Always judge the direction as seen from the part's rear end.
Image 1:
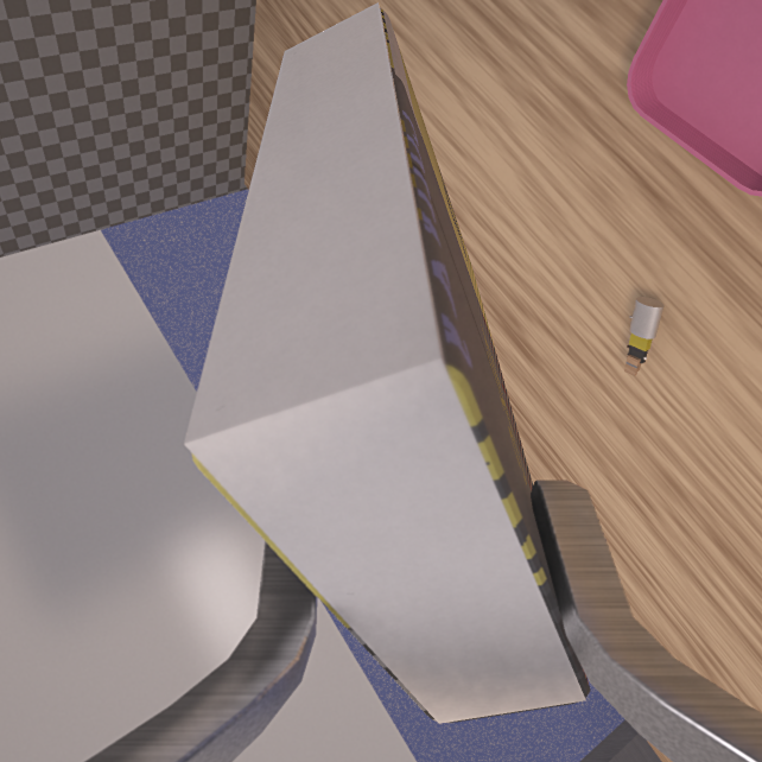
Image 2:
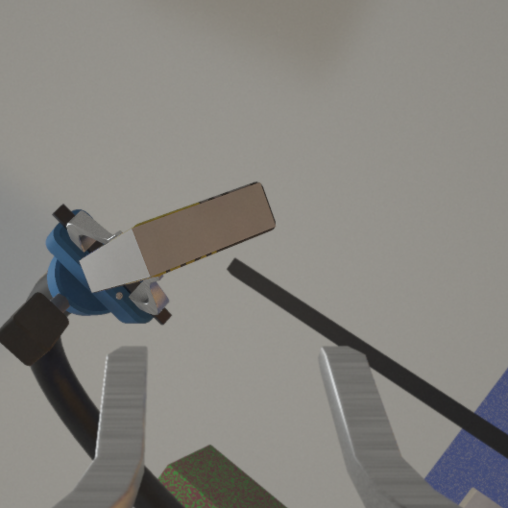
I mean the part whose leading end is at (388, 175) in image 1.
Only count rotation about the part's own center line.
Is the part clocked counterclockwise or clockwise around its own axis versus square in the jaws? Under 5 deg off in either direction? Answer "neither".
counterclockwise
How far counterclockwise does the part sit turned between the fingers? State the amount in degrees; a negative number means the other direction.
24
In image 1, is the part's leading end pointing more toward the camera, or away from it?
away
